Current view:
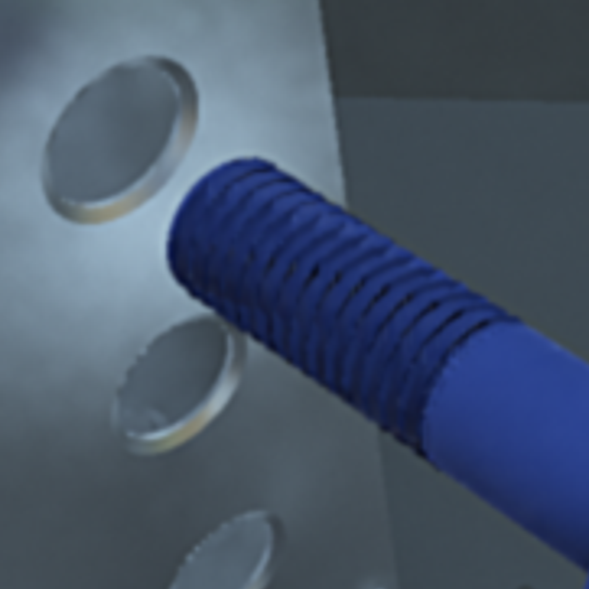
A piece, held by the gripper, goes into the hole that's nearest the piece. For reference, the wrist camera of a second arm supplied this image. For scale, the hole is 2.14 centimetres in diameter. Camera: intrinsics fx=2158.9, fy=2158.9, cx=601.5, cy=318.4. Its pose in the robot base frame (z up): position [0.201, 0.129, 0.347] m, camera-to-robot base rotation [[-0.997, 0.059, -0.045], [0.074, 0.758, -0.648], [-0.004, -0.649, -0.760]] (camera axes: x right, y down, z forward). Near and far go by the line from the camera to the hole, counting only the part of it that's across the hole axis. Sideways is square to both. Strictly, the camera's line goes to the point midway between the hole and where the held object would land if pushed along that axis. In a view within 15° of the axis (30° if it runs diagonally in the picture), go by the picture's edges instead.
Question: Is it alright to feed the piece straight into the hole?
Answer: No. Tilt the piece's rear end 4° down in the image and 6° farther from the camera, pivoting on its tip. Then guide it straight in.
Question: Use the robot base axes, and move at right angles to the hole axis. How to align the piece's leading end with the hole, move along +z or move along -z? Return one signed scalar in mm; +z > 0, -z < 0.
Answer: 0.2
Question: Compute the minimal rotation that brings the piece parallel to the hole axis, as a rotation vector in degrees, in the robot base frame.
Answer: [-5, -4, -1]
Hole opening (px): [122, 141]
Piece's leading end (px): [225, 225]
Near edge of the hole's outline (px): [79, 107]
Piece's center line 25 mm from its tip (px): [355, 311]
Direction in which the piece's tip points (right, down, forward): [-0.72, -0.44, 0.53]
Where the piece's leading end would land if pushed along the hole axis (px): [122, 143]
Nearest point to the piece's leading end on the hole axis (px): [224, 223]
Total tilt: 7°
